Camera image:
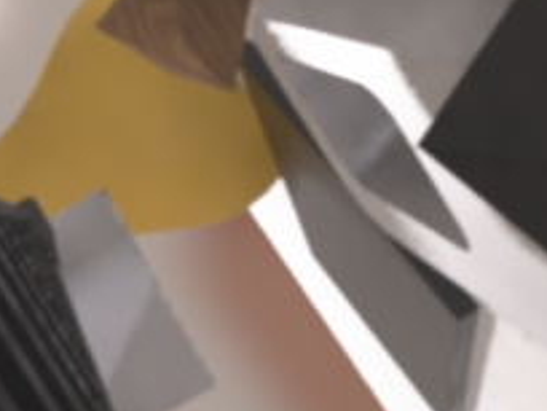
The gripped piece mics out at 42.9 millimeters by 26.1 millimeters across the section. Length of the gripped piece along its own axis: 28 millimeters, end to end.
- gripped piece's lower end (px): (154, 276)
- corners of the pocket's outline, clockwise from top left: (269, 49), (378, 87), (483, 264), (353, 181)
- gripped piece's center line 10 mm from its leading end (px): (99, 308)
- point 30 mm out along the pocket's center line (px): (190, 262)

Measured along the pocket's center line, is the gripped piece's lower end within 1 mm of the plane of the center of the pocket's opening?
no
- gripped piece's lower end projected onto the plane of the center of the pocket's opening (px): (353, 139)

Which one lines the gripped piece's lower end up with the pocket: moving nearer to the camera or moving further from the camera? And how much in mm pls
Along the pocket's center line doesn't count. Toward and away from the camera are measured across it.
nearer, 4.1 mm

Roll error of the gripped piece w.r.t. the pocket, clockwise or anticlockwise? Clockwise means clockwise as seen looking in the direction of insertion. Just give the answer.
anticlockwise

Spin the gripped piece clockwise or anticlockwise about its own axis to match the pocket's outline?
clockwise

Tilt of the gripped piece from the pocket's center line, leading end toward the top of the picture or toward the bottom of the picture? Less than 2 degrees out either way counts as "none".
down

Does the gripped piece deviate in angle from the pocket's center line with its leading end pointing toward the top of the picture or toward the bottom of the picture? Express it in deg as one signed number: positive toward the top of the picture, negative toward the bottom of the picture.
-4.8

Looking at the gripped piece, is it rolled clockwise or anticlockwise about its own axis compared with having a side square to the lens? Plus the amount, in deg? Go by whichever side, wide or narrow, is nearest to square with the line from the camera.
clockwise, 17.3 degrees

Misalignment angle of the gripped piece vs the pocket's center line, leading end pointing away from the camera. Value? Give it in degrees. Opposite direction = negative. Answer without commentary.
3.2

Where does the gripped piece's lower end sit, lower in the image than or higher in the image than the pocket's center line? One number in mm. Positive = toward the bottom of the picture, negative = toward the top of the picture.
-1.3

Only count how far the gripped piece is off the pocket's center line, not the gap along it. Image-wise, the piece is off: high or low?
High
